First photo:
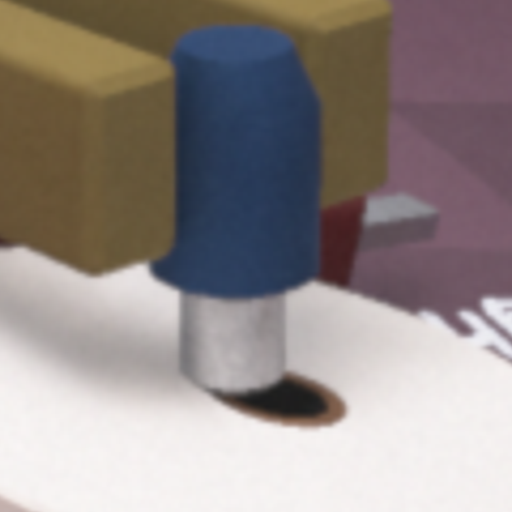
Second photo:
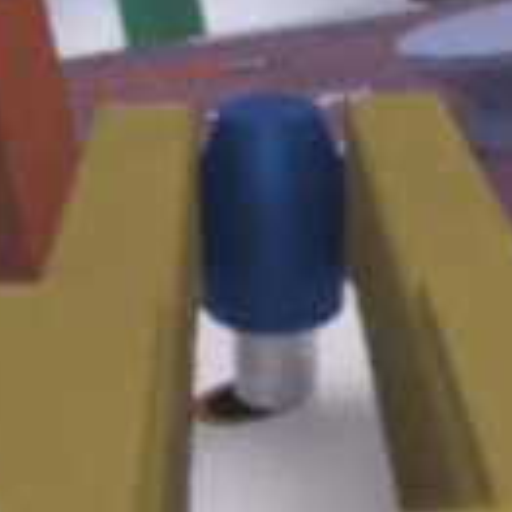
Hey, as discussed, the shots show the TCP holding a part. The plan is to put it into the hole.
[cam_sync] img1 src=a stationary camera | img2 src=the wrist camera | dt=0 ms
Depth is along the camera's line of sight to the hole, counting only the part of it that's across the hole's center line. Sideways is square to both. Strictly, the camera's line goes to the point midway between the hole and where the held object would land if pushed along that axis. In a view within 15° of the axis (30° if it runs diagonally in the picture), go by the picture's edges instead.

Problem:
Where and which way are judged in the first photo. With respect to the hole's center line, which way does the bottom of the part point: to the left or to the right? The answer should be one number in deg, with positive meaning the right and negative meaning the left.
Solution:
11
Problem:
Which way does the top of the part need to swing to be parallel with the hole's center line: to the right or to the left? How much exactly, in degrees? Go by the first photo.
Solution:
11° right
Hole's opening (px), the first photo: (275, 396)
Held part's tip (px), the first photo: (231, 382)
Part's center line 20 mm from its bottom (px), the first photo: (233, 216)
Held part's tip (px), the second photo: (276, 396)
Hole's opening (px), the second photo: (246, 399)
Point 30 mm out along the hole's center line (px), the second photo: (202, 188)
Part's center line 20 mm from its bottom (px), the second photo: (273, 260)
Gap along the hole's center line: 0.9 mm
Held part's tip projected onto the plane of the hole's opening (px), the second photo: (277, 402)
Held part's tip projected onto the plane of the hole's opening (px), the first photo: (230, 390)
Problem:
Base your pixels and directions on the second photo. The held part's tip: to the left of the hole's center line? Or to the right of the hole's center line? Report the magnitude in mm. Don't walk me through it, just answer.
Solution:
4.0 mm right
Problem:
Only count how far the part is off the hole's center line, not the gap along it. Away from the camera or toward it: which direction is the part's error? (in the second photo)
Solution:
Toward the camera.
